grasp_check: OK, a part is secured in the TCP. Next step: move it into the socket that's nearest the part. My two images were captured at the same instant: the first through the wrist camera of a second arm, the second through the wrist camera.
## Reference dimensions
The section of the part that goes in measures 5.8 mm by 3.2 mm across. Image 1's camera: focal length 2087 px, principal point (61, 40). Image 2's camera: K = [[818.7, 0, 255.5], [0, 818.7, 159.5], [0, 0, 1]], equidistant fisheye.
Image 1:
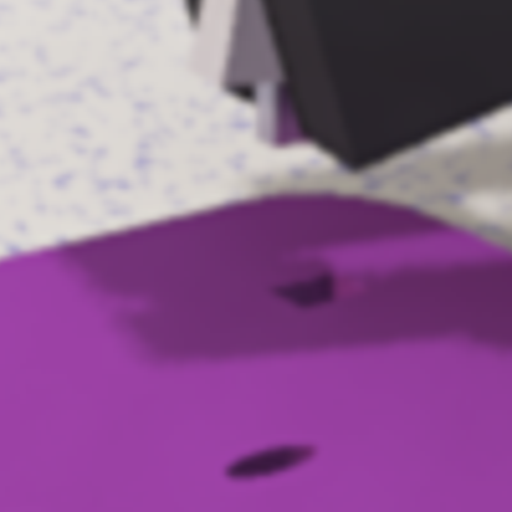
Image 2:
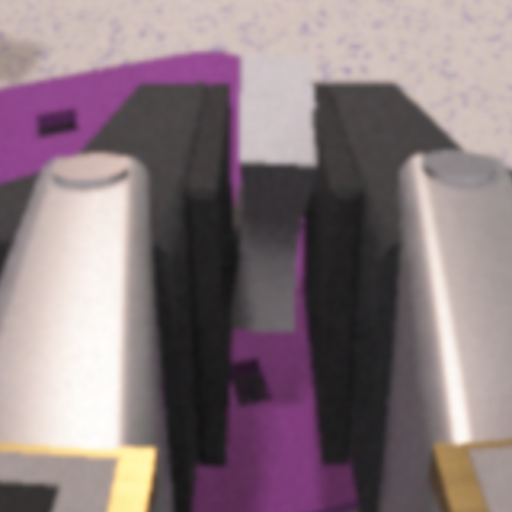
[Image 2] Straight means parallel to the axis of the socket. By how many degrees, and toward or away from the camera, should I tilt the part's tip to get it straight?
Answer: 2 degrees, toward the camera.

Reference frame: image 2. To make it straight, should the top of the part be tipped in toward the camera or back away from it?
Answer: It should be tipped 2 degrees back away from the camera.

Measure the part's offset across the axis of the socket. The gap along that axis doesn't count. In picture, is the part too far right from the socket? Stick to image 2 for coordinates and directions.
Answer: Yes

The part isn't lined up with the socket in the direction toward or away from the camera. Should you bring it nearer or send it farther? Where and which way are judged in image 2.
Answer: Nearer

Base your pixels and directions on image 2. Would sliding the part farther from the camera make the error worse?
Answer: Yes

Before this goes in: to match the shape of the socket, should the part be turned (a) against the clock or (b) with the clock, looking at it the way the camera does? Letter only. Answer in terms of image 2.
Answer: a

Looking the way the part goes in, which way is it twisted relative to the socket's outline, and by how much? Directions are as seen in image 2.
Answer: Clockwise, 14°

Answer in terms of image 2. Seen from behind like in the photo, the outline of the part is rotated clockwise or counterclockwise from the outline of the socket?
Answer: clockwise

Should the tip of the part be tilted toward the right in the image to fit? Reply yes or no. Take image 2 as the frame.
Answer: yes

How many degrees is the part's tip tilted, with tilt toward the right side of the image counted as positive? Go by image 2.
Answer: -7°
